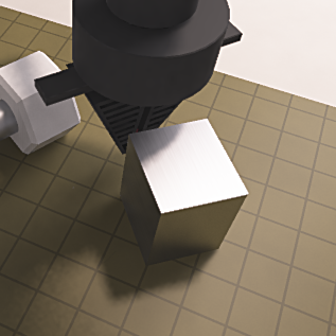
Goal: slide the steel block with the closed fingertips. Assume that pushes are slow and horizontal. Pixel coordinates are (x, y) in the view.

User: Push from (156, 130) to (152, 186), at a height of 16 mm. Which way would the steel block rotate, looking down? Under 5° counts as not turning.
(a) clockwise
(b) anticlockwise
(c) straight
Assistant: b
